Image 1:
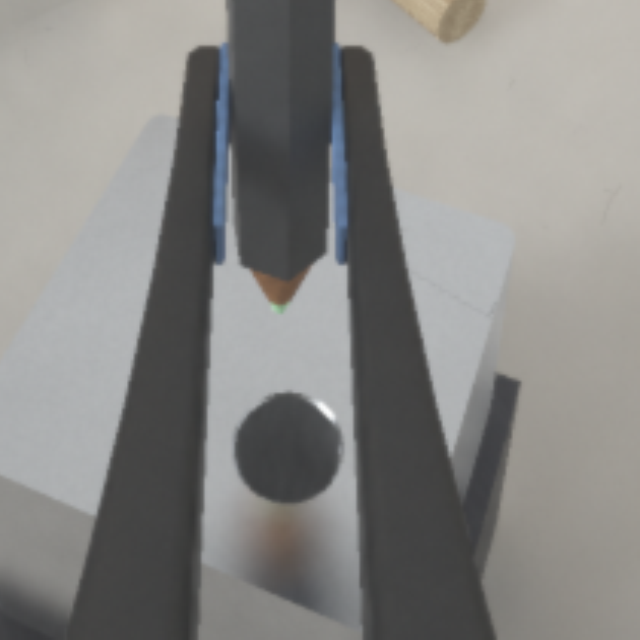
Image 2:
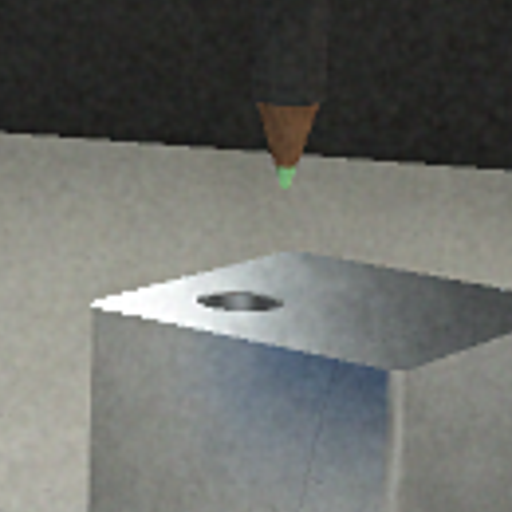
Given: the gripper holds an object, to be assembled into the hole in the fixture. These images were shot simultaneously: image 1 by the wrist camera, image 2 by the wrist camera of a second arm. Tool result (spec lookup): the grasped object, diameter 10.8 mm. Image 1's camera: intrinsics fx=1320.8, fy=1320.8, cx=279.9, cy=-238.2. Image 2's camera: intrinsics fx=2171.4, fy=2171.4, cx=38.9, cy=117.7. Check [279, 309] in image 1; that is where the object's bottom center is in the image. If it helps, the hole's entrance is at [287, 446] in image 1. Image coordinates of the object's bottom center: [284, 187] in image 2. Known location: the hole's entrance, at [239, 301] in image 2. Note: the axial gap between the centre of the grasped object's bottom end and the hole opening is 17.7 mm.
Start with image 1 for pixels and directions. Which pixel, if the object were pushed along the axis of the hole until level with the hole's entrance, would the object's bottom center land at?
[281, 396]

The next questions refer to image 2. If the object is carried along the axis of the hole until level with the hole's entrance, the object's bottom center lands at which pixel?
[280, 303]

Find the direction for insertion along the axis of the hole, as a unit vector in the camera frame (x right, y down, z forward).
[-0.02, 0.99, 0.15]

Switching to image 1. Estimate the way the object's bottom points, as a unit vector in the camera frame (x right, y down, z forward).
[0.00, 0.82, 0.57]

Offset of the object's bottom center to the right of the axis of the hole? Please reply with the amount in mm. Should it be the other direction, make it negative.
-0.7

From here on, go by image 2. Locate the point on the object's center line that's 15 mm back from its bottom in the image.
[288, 88]

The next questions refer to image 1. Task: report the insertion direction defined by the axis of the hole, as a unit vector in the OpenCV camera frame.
[0.01, 0.82, 0.57]

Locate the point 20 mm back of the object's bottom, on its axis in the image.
[279, 196]

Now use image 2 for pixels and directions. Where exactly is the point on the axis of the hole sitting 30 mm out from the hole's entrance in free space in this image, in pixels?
[247, 104]

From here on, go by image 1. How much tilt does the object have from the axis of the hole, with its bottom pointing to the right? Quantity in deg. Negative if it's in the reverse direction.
0

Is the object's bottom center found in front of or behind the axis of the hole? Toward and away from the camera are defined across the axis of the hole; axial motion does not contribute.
behind

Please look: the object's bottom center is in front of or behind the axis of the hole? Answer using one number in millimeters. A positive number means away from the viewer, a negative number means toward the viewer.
6.0

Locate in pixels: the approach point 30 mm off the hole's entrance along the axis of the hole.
[286, 293]

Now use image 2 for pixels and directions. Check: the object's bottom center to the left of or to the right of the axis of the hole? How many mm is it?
6.1 mm right

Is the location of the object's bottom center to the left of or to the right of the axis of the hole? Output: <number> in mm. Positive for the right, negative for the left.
6.1
